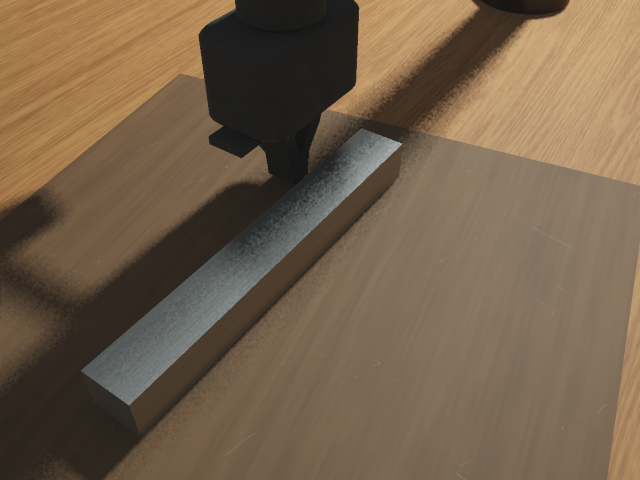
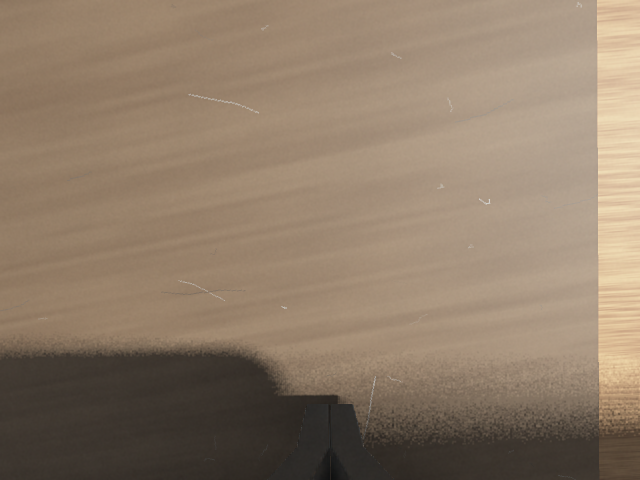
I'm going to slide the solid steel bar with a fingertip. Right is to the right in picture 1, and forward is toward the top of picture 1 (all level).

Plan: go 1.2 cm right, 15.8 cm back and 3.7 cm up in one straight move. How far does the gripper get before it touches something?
About 2.8 cm
